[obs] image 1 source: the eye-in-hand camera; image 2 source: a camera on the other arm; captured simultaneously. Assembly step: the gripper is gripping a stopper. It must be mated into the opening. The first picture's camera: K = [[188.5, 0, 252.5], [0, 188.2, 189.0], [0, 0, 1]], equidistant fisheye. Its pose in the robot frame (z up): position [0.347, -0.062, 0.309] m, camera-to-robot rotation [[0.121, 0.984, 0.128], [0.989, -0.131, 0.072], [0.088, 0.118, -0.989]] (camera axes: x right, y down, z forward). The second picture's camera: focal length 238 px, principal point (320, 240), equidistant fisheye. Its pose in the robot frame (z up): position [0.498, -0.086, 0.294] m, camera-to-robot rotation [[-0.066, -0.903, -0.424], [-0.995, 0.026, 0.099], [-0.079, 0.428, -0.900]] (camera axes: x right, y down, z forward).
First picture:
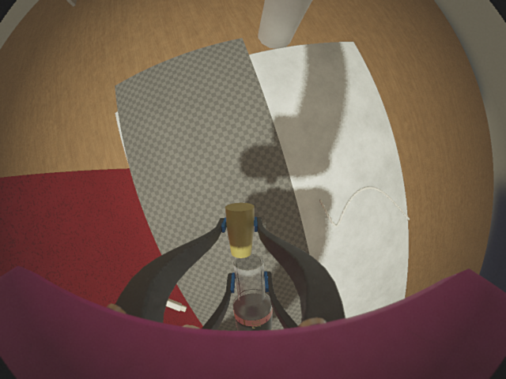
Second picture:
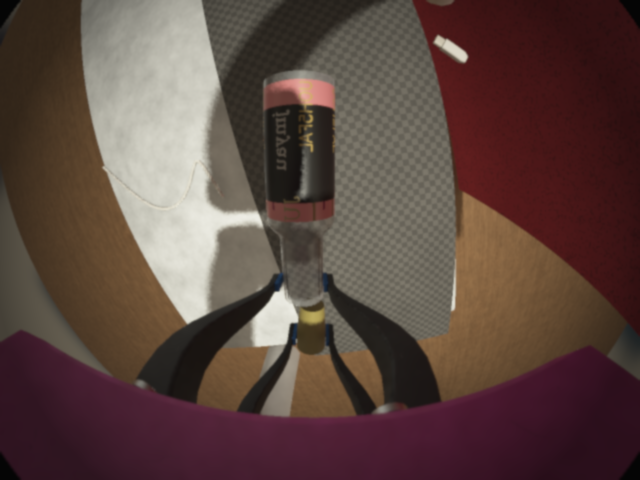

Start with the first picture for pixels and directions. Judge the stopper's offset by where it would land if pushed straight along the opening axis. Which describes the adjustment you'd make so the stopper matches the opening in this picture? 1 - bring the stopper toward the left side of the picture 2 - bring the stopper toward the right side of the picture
2

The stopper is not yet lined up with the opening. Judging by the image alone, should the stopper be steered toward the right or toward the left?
Toward the right

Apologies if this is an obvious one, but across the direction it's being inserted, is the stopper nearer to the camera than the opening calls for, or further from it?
further

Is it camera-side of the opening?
No.
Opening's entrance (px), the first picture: (248, 261)
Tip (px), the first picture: (241, 252)
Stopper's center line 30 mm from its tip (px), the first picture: (239, 212)
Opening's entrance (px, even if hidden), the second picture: (303, 295)
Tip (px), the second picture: (312, 304)
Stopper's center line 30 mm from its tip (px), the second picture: (310, 340)
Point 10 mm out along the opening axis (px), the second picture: (304, 309)
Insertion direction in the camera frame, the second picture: [-0.01, -0.94, -0.35]
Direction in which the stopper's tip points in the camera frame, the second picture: [0.04, -0.93, -0.35]
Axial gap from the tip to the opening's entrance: 7.1 mm
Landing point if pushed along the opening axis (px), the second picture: (311, 294)
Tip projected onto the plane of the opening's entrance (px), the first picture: (242, 260)

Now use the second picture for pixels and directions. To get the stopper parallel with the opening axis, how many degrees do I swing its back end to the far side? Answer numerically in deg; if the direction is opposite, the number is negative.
-1
